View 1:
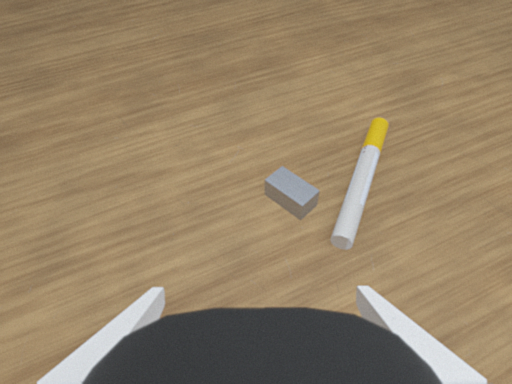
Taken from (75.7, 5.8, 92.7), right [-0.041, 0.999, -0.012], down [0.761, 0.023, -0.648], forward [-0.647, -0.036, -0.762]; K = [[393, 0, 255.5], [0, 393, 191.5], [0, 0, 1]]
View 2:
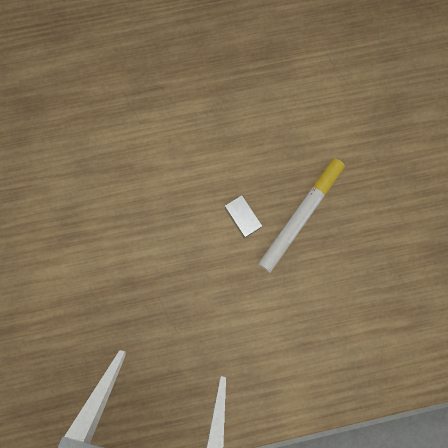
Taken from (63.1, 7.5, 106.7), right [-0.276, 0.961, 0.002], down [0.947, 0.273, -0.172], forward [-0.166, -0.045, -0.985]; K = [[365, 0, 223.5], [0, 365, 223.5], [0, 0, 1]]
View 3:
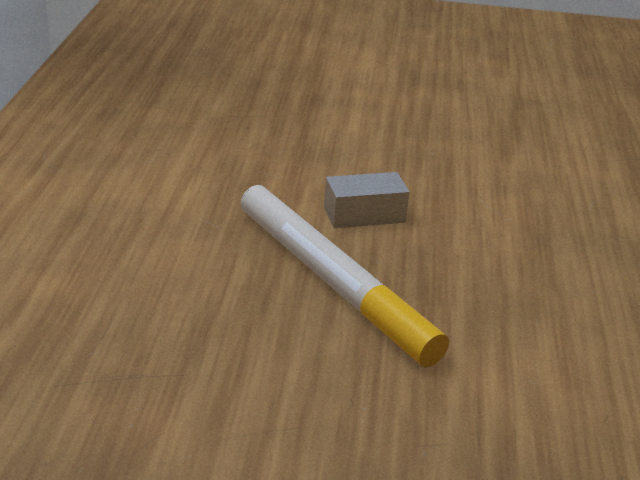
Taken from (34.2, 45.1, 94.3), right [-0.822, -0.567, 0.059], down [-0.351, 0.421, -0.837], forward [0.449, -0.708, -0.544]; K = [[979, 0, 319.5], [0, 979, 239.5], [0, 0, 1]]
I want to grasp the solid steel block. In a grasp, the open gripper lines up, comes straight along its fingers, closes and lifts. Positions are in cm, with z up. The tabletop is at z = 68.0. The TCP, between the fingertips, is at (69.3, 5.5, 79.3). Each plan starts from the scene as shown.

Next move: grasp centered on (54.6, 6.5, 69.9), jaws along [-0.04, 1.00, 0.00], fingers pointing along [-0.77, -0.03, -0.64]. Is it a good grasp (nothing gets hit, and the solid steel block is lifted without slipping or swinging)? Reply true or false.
false

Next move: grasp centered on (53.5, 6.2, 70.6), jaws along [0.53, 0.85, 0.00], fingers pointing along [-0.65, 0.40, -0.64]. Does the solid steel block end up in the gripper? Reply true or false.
false
